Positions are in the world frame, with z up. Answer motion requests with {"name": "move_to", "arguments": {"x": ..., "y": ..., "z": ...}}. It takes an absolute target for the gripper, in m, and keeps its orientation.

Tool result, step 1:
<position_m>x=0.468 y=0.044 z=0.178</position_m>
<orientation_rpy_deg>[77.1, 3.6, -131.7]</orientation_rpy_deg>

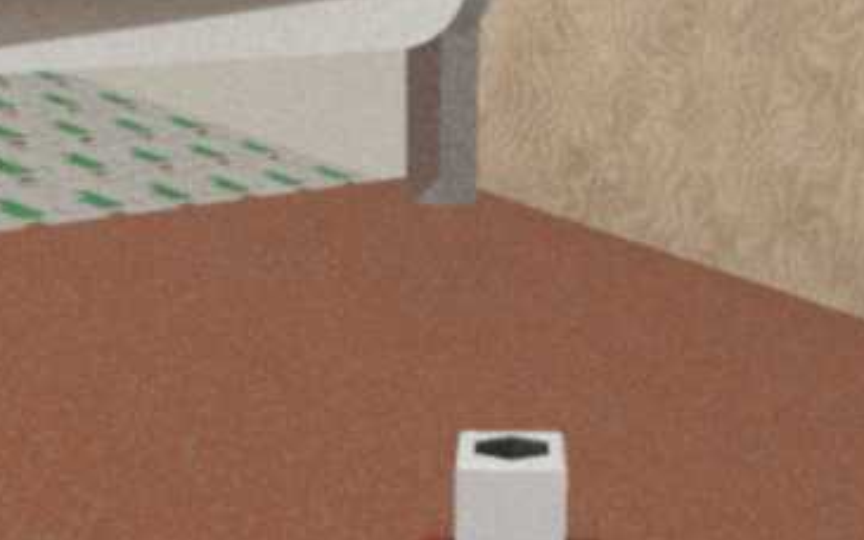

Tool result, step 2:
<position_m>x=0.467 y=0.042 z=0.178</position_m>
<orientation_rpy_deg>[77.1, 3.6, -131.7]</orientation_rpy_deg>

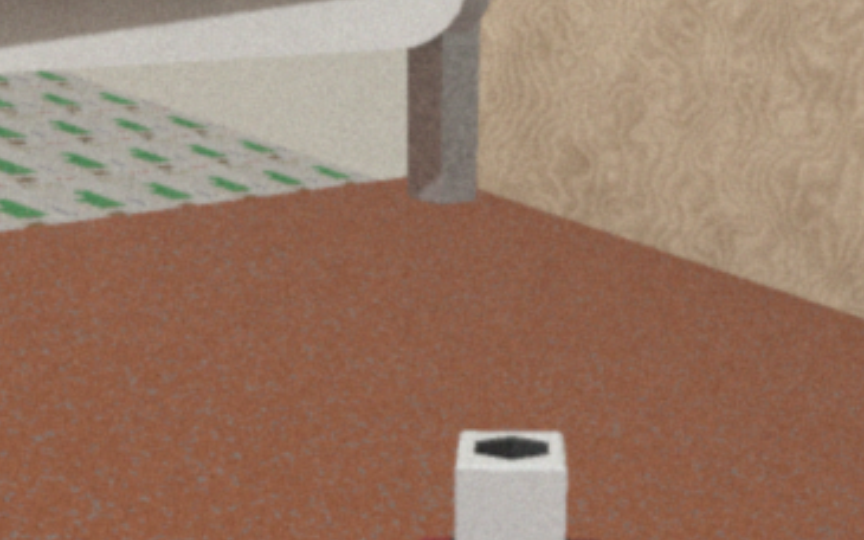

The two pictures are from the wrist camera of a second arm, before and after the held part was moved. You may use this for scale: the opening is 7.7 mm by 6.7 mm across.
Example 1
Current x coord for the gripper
0.467 m
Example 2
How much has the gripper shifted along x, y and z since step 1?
x=-0.001 y=-0.002 z=0.000
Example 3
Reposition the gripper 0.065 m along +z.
{"name": "move_to", "arguments": {"x": 0.467, "y": 0.042, "z": 0.243}}
